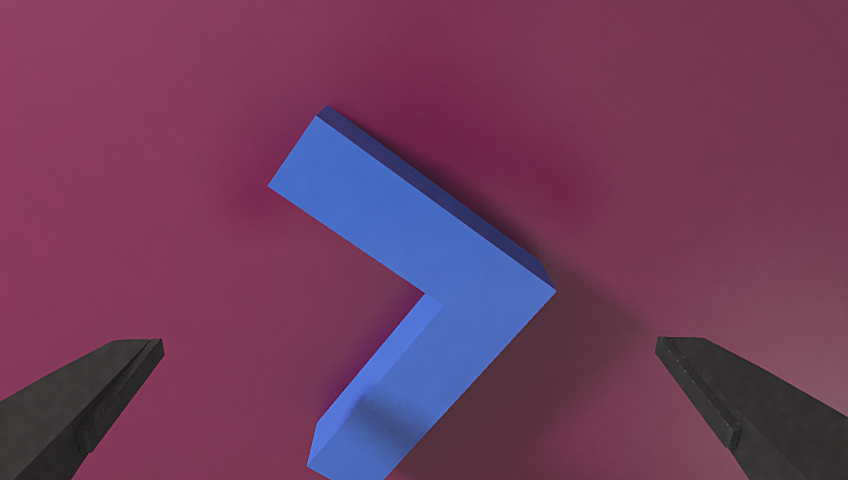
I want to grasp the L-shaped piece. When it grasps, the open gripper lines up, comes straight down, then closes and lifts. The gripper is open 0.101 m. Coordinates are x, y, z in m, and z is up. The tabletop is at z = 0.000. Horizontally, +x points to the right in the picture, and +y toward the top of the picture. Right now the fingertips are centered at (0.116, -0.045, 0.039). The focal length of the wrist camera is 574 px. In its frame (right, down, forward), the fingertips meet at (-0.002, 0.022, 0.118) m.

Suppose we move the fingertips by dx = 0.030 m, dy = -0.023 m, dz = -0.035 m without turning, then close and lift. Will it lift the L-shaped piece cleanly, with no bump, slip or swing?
Yes
